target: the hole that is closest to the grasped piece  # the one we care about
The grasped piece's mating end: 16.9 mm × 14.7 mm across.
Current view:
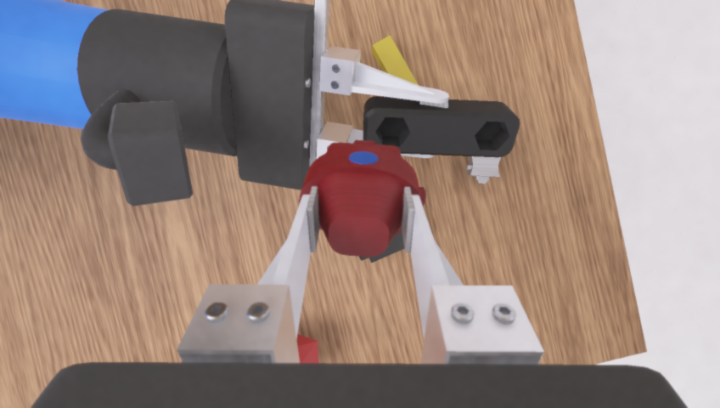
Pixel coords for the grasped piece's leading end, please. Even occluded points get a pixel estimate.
(364, 152)
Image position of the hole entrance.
(393, 132)
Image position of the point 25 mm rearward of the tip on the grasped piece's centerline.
(362, 178)
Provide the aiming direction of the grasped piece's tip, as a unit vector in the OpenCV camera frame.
[0.04, -0.53, 0.84]
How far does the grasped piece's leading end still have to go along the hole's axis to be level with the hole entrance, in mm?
26.4 mm
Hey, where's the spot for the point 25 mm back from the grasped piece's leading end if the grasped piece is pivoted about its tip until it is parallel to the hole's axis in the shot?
(364, 180)
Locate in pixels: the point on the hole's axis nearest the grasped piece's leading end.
(396, 154)
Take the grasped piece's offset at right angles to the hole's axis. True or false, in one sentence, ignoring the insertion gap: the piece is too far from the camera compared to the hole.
False, it is not too far from the camera.
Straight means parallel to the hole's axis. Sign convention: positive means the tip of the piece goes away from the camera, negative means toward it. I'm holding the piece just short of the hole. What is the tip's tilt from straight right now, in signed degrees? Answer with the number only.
2
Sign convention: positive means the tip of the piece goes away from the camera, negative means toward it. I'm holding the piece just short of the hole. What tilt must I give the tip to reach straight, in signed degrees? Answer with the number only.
-2
